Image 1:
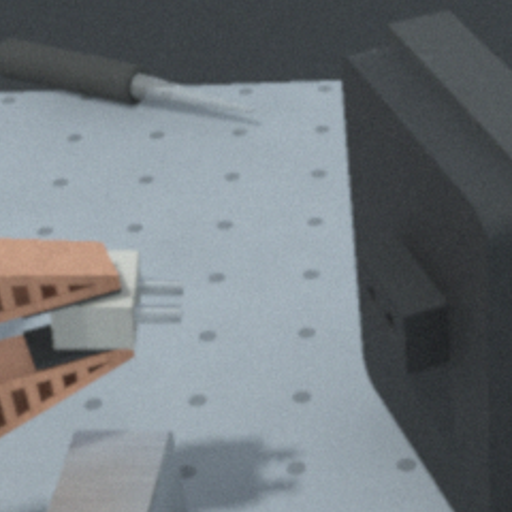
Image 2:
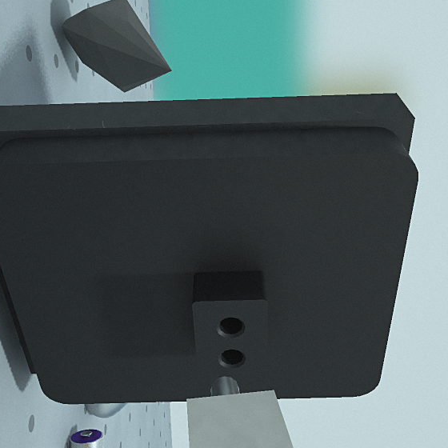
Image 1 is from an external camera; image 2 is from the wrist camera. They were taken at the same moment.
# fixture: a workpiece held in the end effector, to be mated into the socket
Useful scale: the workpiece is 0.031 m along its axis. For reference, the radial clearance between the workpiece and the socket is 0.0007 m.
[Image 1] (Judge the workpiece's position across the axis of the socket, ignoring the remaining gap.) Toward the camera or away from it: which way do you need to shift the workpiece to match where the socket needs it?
Toward

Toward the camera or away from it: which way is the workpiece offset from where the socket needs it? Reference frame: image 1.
Away
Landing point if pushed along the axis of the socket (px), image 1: (340, 256)
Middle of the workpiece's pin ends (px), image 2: (226, 419)
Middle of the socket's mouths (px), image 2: (231, 343)

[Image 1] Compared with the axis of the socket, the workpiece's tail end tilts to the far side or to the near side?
Far side
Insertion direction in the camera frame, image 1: [0.92, -0.28, 0.28]
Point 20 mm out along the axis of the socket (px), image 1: (306, 333)
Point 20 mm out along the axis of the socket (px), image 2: (232, 407)
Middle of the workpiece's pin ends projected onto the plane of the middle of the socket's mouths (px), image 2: (224, 261)
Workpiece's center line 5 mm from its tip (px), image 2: (229, 438)
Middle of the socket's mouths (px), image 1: (381, 311)
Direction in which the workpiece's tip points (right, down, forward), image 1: [0.99, 0.00, 0.11]

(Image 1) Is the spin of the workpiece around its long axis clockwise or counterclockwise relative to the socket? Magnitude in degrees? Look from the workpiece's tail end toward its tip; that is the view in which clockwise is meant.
0°
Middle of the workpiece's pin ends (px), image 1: (182, 299)

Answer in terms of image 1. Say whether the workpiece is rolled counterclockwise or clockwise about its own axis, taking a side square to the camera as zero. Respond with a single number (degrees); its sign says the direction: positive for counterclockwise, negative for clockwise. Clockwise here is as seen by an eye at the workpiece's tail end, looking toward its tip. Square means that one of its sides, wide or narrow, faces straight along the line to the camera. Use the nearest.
-35

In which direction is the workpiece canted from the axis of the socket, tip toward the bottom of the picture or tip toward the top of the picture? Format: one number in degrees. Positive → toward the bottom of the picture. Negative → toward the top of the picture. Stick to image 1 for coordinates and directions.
16

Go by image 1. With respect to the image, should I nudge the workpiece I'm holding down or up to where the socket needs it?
down

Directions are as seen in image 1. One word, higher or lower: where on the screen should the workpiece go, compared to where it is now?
lower
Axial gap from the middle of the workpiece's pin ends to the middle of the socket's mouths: 43.4 mm

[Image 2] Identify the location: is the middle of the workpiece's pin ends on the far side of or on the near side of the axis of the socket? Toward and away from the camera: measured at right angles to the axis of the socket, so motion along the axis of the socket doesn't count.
Near side

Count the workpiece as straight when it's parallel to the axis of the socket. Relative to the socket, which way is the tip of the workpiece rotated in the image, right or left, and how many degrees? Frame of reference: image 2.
Left, 6 degrees

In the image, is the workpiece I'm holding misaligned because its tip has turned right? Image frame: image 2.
No
